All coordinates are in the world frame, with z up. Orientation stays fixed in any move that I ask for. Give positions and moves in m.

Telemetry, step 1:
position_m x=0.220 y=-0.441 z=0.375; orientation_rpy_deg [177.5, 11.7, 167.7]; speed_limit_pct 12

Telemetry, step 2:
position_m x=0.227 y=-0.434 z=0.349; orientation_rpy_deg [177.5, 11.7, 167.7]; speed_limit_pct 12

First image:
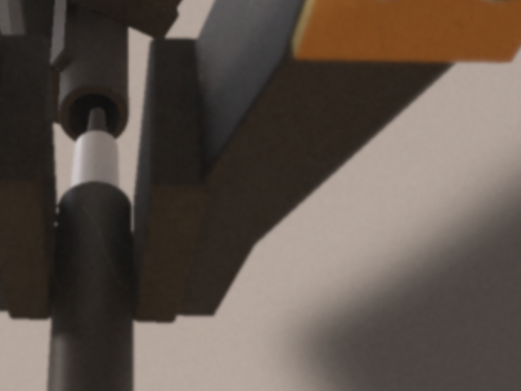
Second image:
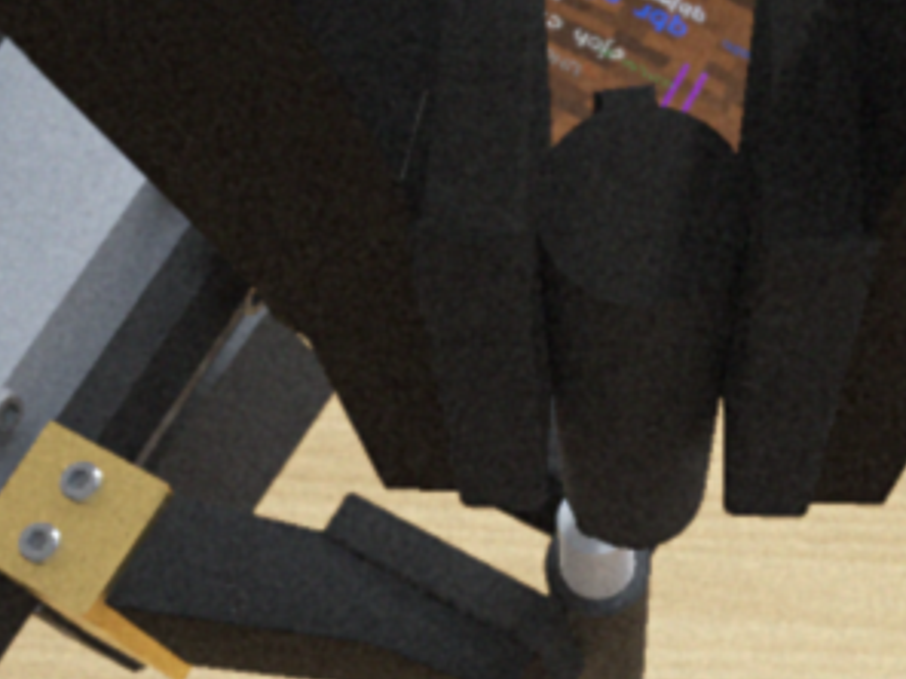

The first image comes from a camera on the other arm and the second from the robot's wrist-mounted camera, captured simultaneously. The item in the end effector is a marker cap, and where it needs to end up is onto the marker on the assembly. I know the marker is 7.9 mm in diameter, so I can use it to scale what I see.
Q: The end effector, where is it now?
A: x=0.227 y=-0.434 z=0.349

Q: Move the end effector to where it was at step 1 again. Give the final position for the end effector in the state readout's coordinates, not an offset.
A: x=0.220 y=-0.441 z=0.375
